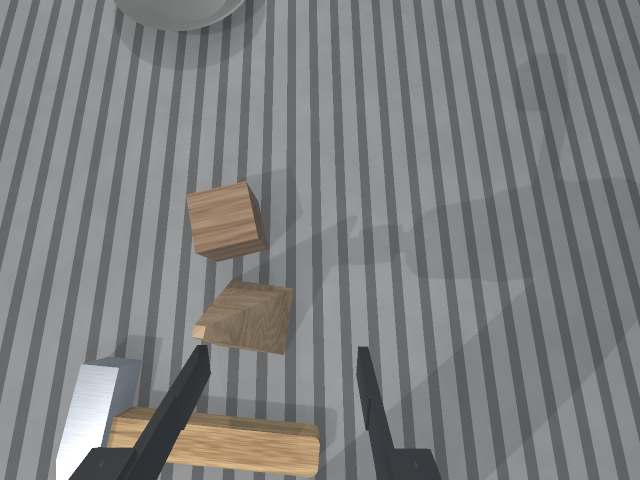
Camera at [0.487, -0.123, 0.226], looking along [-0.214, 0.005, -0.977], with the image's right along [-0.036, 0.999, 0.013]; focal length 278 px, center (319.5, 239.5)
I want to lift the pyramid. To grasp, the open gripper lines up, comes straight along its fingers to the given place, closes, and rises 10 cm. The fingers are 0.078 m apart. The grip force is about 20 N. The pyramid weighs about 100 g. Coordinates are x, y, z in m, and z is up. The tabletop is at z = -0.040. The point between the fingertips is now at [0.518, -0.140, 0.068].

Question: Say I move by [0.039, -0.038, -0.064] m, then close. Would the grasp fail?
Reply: Yes
